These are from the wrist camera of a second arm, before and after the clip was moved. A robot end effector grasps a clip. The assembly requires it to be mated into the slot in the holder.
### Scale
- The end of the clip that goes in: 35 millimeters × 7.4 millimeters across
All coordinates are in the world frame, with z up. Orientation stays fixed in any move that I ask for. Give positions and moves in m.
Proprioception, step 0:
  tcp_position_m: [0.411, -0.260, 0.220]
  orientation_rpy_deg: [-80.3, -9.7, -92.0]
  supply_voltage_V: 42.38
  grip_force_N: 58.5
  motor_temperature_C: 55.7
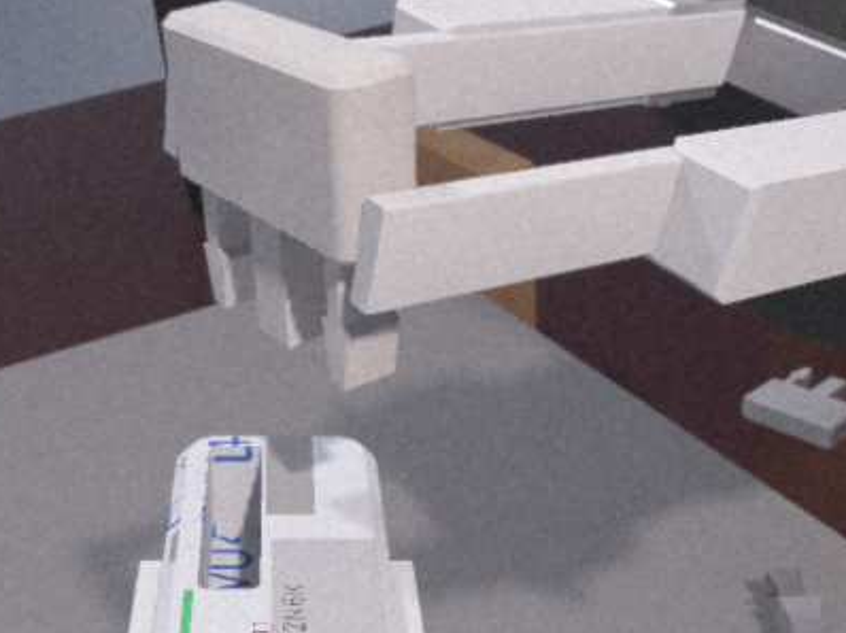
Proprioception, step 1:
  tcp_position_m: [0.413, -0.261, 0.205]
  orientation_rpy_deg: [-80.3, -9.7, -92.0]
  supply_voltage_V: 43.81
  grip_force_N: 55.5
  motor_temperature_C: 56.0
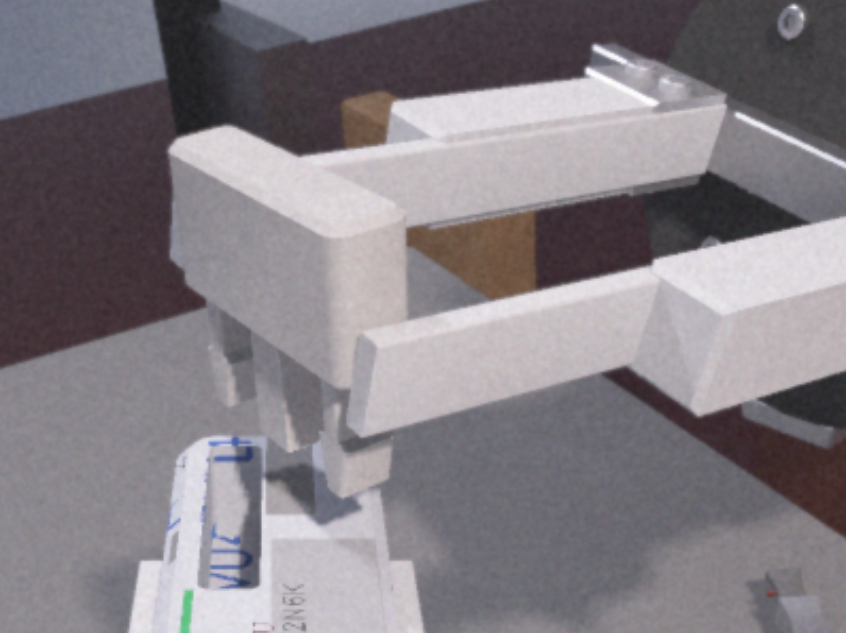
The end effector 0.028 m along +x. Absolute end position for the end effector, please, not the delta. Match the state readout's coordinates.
[0.441, -0.261, 0.205]
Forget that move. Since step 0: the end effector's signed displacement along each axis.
[0.002, -0.001, -0.015]
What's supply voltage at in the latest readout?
43.81 V
